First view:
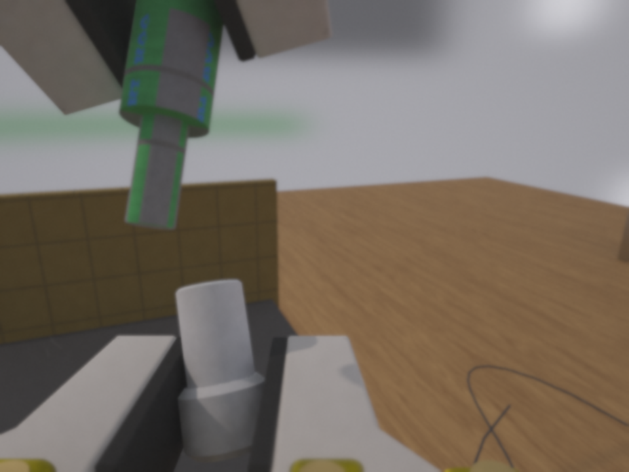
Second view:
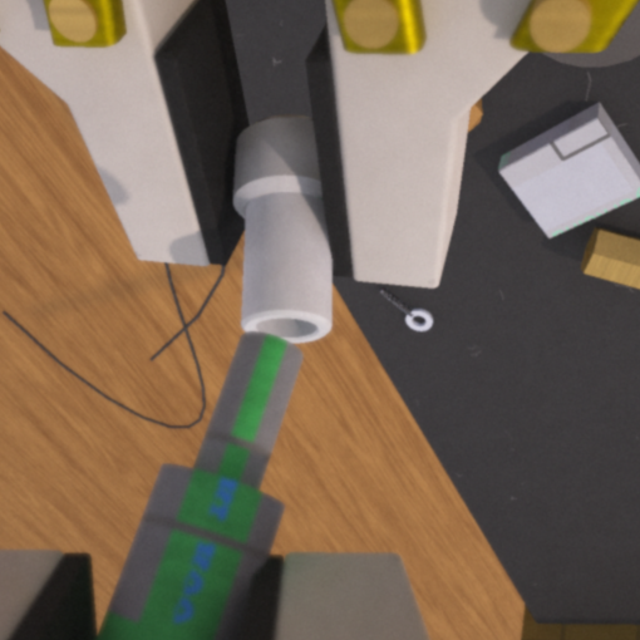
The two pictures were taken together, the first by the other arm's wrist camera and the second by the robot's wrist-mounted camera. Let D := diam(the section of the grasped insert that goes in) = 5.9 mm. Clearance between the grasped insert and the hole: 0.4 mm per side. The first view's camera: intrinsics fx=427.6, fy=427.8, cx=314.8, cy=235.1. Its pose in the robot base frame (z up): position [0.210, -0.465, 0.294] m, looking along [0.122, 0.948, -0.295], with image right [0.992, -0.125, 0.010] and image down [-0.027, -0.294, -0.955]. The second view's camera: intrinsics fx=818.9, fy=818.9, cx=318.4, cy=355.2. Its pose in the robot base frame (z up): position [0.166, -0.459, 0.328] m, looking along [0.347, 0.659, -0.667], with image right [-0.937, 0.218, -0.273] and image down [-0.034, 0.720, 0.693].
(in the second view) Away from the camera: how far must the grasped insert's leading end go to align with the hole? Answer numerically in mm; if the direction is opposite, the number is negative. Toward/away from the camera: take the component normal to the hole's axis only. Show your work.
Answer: The second view: tip at x=272, y=345, hole at x=286, y=329
The first view: tip at x=150, y=225, hole at x=208, y=285
Let g be the gap along the axis, d the offset away from the second view's camera, and s the offset to the right in the second view
s ≈ -1.3 mm
In the second view it looks 1.4 mm out along the axis: 0.94 g + 0.34 d = 1.4
In the first view it looks -6.0 mm across the axis (right is positive): 0.47 d - 0.88 s = -6.0
Solving: g = 7.0 mm, d = -15.2 mm
=> 15.2

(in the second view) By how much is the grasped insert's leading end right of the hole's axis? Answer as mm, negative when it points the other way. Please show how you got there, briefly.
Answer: Tip at x=272, y=345, hole at x=286, y=329
Gap along the axis ≈ 7.0 mm
Pushed straight in, it lands at x=274, y=273
Its miss has a component of 12.9 px left
Scale that way ≈ 9.87 px/mm
Offset = 12.9 / 9.87 = 1.3 mm
=> -1.3

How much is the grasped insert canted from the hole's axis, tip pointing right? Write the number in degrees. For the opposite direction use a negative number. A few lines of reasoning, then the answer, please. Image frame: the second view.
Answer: Tip at x=272, y=345
20 mm back along its center line: x=196, y=563
If it were straight, that would be at x=266, y=575
The difference has a component of 70.0 px left
At about 12.18 px/mm, that's 70.0 / 12.18 = 5.7 mm
Its back end leans asin(5.7 / 20) = 17° that way, so its tip points right
=> 17
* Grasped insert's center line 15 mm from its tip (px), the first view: x=167, y=110
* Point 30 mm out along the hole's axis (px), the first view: x=184, y=109
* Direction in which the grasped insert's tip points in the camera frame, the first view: [-0.10, 0.99, -0.11]
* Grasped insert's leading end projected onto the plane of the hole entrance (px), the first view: x=156, y=281

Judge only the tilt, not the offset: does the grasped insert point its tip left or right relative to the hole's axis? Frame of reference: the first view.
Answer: Left

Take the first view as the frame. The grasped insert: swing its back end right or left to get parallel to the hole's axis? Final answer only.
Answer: Left
